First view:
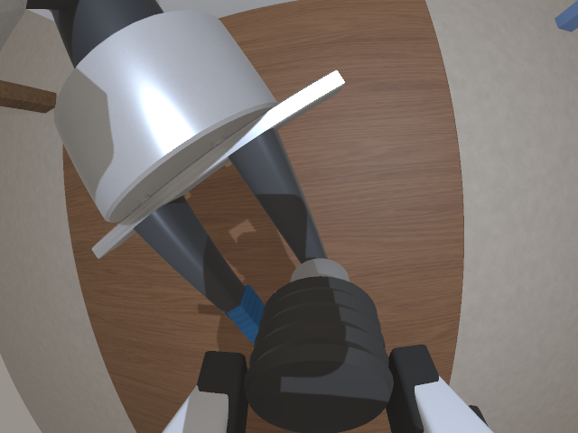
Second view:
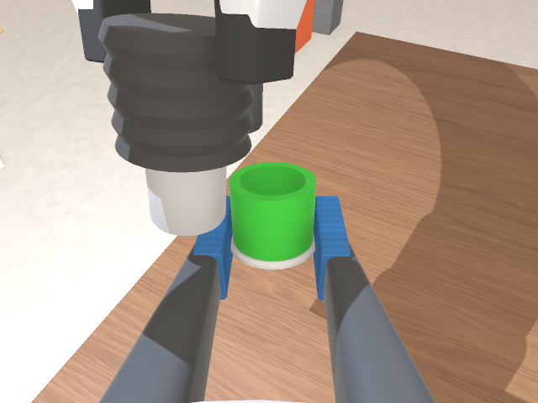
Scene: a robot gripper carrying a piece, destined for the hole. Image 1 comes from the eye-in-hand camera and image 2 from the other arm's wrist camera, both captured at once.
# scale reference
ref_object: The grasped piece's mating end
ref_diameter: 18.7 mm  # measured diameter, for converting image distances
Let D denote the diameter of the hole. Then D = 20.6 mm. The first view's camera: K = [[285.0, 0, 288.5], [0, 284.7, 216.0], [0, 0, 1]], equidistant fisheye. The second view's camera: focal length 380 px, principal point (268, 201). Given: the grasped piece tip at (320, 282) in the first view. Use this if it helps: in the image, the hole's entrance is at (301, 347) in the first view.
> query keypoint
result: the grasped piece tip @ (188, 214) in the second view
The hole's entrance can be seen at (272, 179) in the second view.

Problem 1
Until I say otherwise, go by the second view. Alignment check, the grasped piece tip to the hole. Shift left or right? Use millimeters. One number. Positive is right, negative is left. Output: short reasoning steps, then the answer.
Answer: Tip at (188, 214), hole at (272, 179)
Gap along the axis ≈ 1.4 mm
Pushed straight in, it lands at (189, 219)
Its miss has a component of 84.7 px left
Scale that way ≈ 3.57 px/mm
Offset = 84.7 / 3.57 = 23.7 mm
=> 23.7

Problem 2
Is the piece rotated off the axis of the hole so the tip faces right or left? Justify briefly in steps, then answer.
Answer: Tip at (188, 214)
30 mm back along its center line: (183, 98)
If it were straight, that would be at (173, 95)
The difference has a component of 11.2 px right
At about 4.76 px/mm, that's 11.2 / 4.76 = 2.4 mm
Its back end leans asin(2.4 / 30) = 5° that way, so its tip points left
=> left

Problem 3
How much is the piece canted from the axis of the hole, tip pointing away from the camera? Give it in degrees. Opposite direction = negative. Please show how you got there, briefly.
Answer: If it were straight, the piece would be seen about 59° from end-on
It's seen about 56° from end-on
Its back end leans 59 - 56 = 3° closer to the camera, so its tip points farther from the camera
=> 3

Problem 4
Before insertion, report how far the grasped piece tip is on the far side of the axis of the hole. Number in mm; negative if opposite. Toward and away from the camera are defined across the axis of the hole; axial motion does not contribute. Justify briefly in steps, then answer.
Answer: The second view: tip at (188, 214), hole at (272, 179)
The first view: tip at (320, 282), hole at (301, 347)
Let g be the gap along the axis, d the offset away from the second view's camera, and s the offset to the right in the second view
s ≈ -23.7 mm
In the second view it looks -8.8 mm out along the axis: 0.9 g + 0.44 d + 0.05 s = -8.8
In the first view it looks 6.9 mm across the axis (right is positive): 0.6 d - 0.8 s = 6.9
Solving: g = 1.4 mm, d = -20.1 mm
=> -20.1

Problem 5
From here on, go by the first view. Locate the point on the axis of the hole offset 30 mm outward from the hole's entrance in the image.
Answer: (304, 414)

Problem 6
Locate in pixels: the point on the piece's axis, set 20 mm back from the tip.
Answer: (319, 324)

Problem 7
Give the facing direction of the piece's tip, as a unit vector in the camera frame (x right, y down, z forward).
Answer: [0.09, -0.34, 0.94]

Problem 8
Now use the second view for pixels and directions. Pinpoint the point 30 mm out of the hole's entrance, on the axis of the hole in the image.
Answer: (272, 79)

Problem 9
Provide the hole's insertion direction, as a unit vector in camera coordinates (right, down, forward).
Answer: [0.01, 0.87, 0.49]

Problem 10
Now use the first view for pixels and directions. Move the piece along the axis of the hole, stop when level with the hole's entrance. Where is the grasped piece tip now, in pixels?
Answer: (319, 280)

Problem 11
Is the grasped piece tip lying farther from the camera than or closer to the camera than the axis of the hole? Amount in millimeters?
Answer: 30.0 mm closer

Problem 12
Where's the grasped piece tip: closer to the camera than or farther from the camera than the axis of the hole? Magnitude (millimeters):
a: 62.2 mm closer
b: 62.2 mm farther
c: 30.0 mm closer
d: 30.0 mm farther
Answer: c
